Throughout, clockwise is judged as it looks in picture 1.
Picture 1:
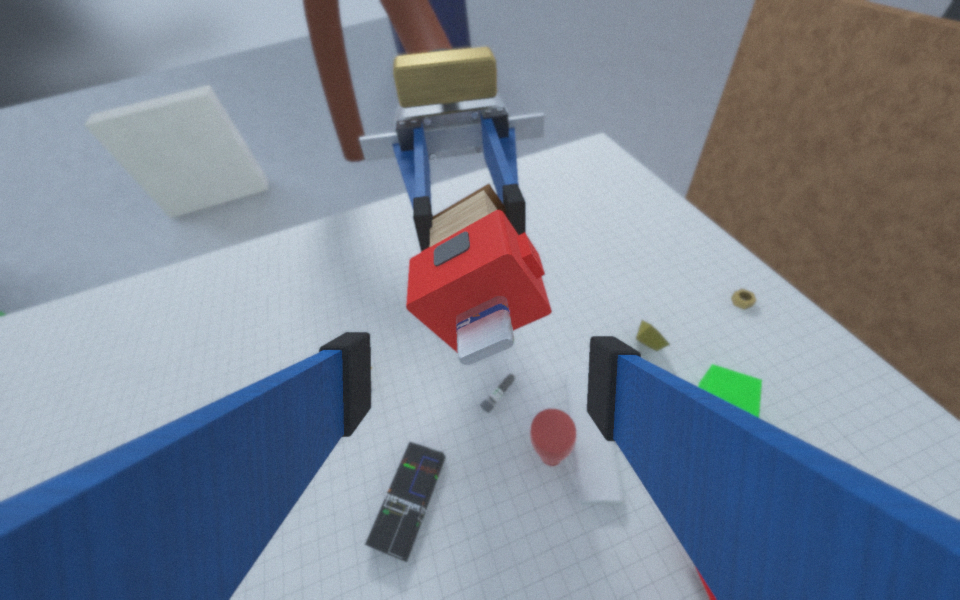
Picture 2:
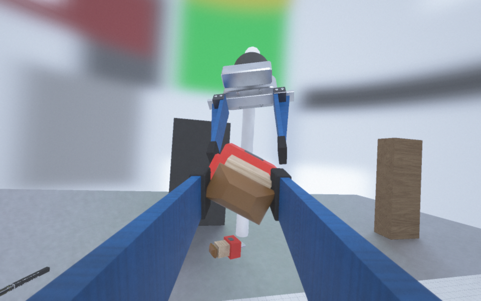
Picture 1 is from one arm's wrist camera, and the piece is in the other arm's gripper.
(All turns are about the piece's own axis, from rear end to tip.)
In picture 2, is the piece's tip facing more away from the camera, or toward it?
Away

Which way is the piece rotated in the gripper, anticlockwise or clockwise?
Anticlockwise

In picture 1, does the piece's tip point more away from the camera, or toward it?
Toward
